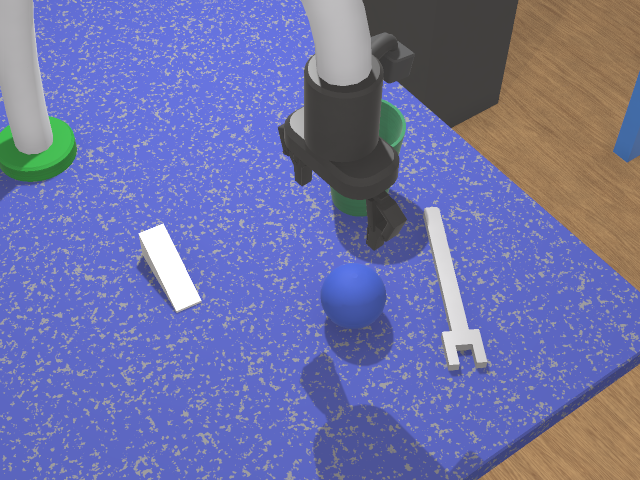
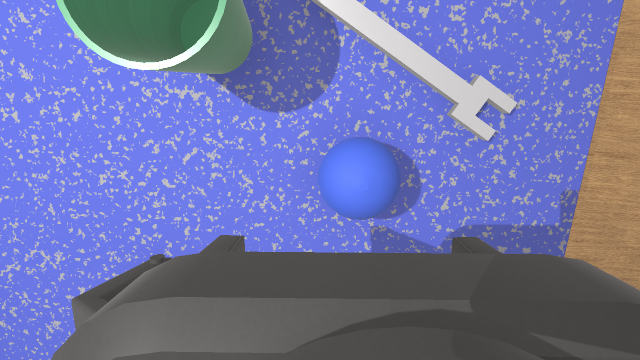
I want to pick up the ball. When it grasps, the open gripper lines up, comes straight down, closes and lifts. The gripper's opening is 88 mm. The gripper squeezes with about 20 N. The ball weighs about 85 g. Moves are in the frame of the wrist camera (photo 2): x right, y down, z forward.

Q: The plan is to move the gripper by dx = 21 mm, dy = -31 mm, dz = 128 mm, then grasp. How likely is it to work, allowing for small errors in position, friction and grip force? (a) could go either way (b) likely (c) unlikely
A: b
